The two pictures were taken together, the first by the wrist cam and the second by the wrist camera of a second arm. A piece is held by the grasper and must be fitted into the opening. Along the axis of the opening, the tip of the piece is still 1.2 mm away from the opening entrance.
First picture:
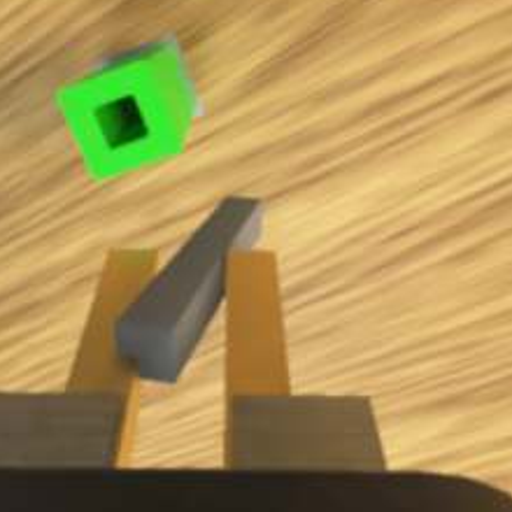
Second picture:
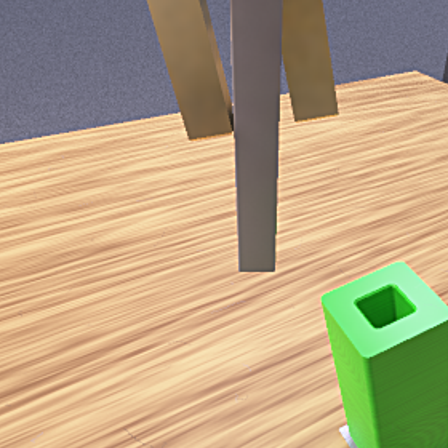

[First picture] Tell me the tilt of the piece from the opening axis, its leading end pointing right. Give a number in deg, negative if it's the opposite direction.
+13

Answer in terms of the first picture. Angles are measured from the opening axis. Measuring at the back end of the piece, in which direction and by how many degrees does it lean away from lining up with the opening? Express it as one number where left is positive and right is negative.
+13°

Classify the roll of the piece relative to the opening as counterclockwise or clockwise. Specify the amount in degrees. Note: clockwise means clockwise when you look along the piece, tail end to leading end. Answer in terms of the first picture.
clockwise, 21°

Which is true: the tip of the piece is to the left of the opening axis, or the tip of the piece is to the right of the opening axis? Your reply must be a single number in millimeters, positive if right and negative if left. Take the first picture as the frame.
+37.7

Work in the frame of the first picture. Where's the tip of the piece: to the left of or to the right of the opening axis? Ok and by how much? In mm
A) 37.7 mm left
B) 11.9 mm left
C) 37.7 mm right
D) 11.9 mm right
C

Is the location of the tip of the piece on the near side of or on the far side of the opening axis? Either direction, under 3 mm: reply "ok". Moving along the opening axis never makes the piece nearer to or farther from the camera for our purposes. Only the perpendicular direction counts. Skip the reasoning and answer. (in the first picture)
far side

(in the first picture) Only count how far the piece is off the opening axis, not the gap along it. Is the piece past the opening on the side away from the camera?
Yes
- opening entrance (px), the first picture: (120, 122)
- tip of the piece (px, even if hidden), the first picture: (244, 214)
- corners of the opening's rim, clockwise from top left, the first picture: (91, 108), (132, 93), (149, 135), (108, 150)
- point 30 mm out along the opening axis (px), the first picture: (97, 147)
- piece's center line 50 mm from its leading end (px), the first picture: (190, 288)
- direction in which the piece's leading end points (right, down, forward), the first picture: [0.22, -0.28, 0.93]
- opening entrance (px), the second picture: (384, 305)
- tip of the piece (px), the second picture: (256, 261)
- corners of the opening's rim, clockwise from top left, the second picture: (354, 301), (392, 283), (416, 309), (376, 329)
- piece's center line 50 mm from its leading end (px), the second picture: (256, 87)
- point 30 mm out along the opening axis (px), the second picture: (374, 206)
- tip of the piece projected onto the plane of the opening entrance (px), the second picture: (257, 265)
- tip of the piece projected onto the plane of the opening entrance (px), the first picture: (244, 213)
